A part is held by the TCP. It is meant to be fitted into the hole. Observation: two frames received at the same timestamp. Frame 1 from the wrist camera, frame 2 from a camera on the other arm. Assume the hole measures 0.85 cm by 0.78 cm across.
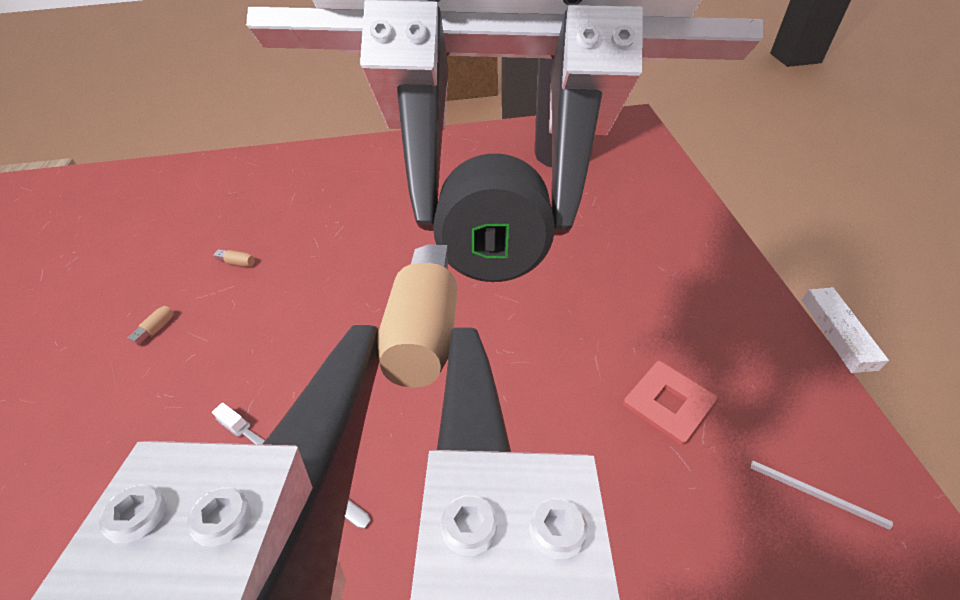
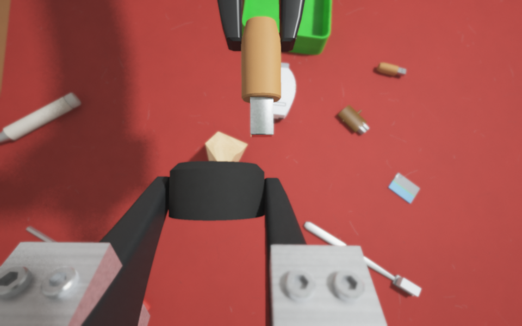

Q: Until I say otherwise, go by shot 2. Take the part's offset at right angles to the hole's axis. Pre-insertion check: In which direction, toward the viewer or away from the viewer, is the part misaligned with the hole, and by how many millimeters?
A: Toward the viewer, 1.0 mm
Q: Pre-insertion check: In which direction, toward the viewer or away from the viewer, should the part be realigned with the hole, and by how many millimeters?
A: Away from the viewer, 1.0 mm
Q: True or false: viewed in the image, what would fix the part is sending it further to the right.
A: False
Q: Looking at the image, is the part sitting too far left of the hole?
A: No
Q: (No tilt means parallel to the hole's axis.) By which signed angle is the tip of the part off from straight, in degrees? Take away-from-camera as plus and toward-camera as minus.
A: +4°
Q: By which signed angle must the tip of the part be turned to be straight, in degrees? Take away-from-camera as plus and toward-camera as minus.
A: -4°
